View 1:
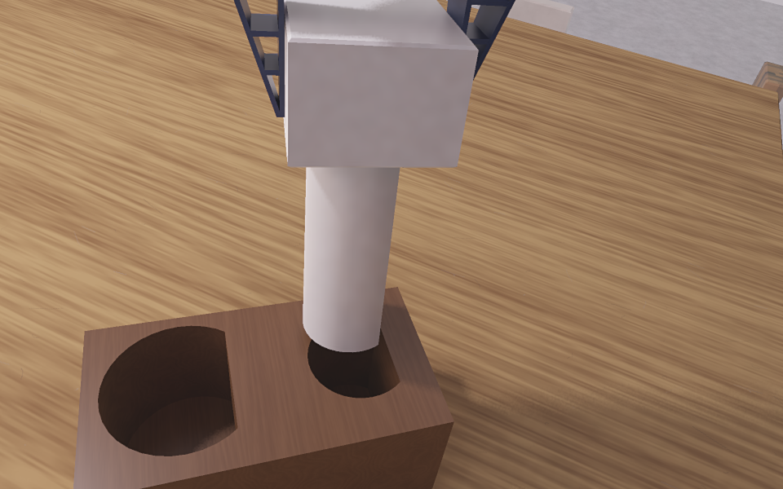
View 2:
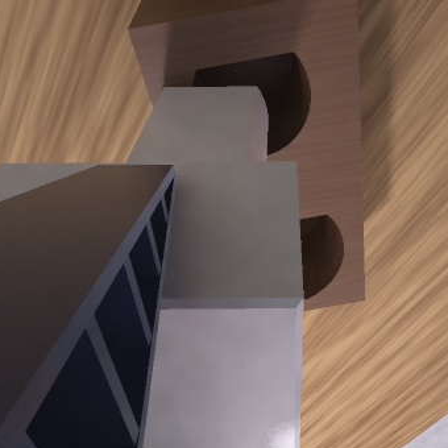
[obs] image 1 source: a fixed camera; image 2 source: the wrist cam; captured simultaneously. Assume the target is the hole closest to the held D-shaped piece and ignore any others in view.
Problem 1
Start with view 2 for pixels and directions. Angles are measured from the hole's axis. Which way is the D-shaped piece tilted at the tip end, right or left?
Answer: Right
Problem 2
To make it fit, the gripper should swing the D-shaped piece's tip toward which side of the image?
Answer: Left
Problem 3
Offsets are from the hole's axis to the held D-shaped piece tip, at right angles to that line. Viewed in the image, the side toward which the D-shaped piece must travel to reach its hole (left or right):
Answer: Right
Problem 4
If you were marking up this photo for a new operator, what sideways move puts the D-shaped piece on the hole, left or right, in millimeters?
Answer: Right, 15 mm
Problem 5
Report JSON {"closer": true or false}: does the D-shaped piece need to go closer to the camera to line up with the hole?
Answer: {"closer": true}
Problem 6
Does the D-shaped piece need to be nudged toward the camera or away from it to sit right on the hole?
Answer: Toward it
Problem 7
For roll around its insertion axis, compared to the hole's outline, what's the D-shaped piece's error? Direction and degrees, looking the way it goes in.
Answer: Clockwise 8°
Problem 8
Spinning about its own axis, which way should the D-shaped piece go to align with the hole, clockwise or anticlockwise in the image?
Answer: It should go anticlockwise.
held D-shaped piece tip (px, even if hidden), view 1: [347, 321]
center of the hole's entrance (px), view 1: [358, 354]
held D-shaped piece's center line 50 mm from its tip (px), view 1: [354, 232]
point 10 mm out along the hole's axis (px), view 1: [360, 340]
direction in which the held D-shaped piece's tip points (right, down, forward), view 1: [-0.10, 0.81, 0.58]
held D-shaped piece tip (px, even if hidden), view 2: [214, 118]
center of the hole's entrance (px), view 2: [252, 100]
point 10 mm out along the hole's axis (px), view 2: [253, 110]
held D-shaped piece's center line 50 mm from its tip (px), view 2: [198, 182]
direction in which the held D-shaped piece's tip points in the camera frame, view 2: [-0.01, -0.69, 0.72]
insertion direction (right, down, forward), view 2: [-0.12, -0.69, 0.71]
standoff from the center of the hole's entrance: 6 mm
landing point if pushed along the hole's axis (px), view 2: [214, 112]
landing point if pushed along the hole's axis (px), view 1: [346, 329]
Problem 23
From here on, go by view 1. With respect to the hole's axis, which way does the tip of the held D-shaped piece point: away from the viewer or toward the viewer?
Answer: toward
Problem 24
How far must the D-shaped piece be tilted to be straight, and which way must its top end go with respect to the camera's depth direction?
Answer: 6 degrees, top end toward the camera
